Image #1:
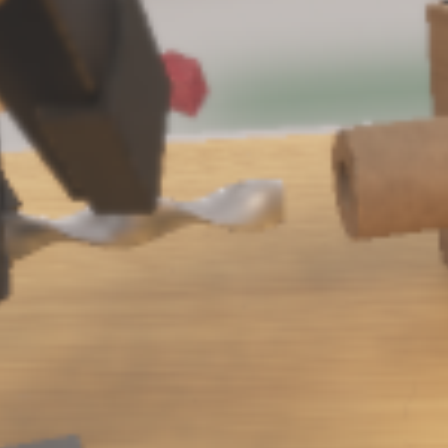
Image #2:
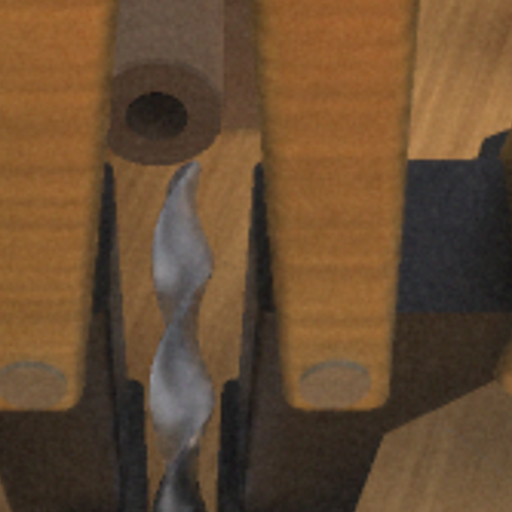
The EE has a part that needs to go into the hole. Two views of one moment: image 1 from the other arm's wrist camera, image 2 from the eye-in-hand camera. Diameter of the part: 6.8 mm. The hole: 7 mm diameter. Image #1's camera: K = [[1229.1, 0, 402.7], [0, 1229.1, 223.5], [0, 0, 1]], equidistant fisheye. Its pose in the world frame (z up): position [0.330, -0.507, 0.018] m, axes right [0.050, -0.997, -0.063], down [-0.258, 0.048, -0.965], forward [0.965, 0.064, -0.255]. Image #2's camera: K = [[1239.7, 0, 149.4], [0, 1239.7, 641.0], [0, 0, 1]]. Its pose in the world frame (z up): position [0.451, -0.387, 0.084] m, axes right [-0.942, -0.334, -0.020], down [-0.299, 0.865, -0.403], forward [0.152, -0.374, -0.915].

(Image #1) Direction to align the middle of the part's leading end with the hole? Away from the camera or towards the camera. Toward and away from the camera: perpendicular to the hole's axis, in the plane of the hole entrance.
Away
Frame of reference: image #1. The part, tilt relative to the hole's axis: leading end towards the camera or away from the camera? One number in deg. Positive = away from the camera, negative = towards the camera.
0
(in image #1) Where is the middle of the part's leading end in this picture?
[282, 201]
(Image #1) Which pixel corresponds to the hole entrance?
[344, 184]
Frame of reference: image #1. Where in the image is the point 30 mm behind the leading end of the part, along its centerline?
[51, 231]
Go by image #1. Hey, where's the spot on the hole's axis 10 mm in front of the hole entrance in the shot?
[270, 194]
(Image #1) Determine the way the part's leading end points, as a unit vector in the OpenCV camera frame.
[0.96, -0.13, 0.25]
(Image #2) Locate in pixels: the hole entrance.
[156, 117]
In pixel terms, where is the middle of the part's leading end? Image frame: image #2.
[183, 182]
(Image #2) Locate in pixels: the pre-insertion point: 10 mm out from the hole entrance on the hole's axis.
[155, 186]
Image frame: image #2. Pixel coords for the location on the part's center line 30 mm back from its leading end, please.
[182, 415]
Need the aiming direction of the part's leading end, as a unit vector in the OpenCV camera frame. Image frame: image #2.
[0.01, -0.92, 0.40]
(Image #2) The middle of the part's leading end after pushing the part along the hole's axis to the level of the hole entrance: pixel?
[183, 120]
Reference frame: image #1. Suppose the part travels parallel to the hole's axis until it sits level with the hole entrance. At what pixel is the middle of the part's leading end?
[350, 192]
